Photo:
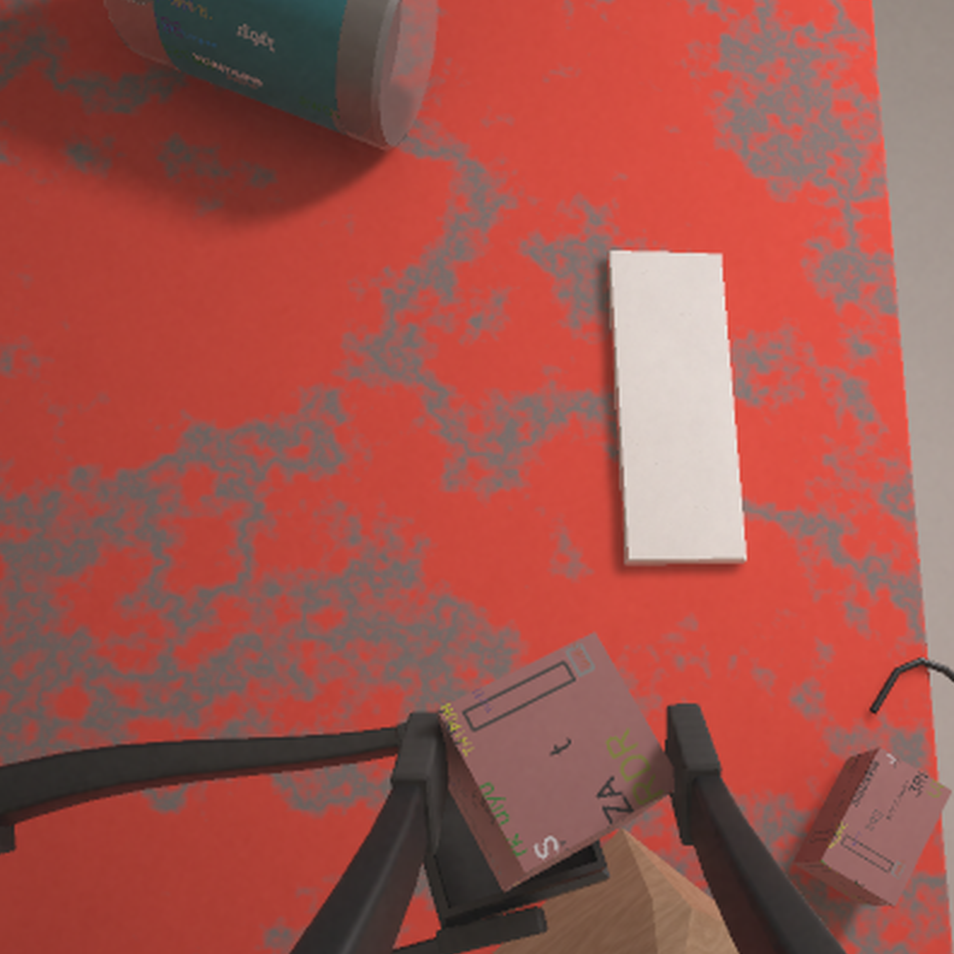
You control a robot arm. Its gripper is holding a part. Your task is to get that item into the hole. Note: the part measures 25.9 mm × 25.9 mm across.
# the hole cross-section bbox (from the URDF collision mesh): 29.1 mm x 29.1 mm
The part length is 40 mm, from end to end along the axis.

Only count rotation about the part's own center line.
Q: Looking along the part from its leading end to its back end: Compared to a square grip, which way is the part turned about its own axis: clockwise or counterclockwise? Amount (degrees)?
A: 27° clockwise
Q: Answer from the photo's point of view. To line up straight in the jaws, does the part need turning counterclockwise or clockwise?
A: clockwise
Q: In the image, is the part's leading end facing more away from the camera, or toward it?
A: away
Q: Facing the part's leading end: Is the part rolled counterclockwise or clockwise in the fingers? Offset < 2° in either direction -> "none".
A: clockwise
